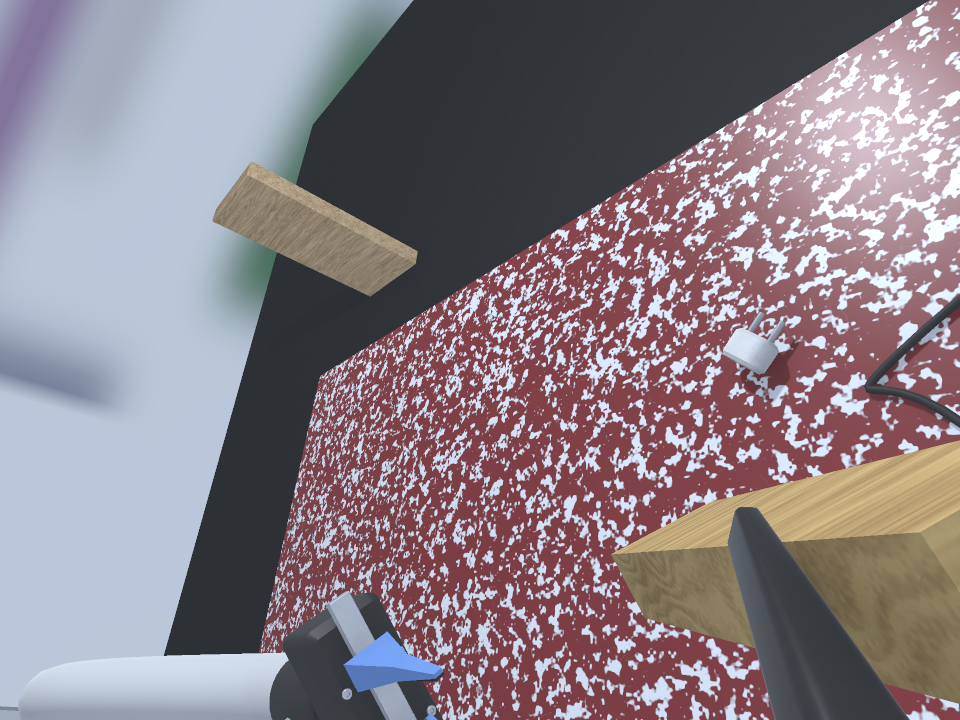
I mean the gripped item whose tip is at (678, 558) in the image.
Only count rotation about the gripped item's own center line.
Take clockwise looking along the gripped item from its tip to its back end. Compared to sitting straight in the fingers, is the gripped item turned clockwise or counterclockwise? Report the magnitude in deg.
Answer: 27° clockwise
